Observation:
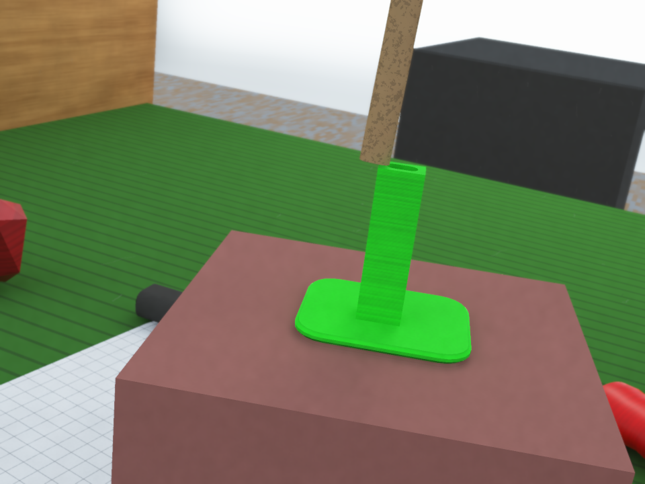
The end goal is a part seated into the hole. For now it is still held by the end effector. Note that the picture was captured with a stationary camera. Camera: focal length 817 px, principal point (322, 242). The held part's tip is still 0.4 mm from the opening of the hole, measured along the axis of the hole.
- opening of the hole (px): (402, 167)
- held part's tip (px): (374, 161)
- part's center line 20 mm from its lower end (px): (390, 81)
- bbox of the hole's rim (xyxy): [386, 163, 418, 171]
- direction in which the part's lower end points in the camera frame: [-0.17, 0.93, 0.33]
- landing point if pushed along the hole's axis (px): (374, 162)
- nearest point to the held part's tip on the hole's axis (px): (402, 166)
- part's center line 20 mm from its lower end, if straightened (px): (386, 80)
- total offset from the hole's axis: 7.1 mm
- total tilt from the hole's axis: 3°
